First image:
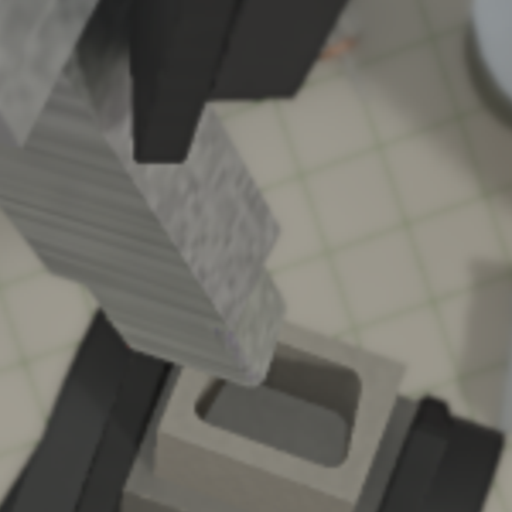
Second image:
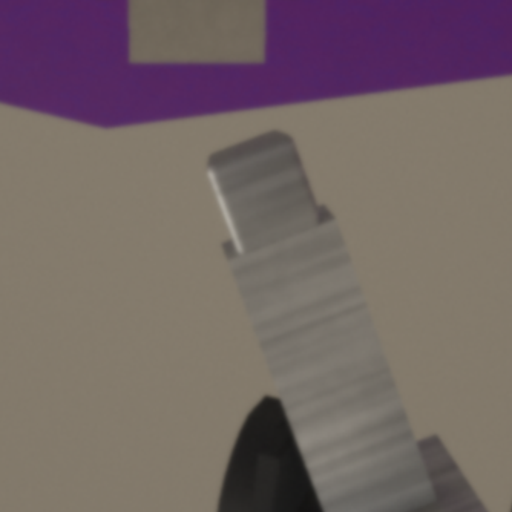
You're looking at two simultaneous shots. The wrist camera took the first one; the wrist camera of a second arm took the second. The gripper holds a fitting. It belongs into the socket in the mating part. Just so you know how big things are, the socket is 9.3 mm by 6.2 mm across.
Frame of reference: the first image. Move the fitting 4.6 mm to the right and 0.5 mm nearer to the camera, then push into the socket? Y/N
No. Swing the fitting's rear end 20 deg to the right and 4 deg nearer to the camera, pivoting on its tip. Twist it 5 deg anticlockwise, as seen from its rear end. Then make that move, and push it straight in.
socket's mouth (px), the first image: (283, 397)
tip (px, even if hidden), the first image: (213, 327)
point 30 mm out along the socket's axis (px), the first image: (331, 204)
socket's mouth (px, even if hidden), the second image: (197, 56)
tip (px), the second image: (245, 146)
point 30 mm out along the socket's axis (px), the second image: (197, 357)
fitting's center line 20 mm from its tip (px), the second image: (314, 332)
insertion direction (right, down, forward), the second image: [0.00, -0.98, -0.21]
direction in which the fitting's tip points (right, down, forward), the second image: [-0.35, -0.91, -0.21]
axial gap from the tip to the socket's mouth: 8.5 mm
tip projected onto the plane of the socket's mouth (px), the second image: (246, 57)
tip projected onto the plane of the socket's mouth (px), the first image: (206, 374)
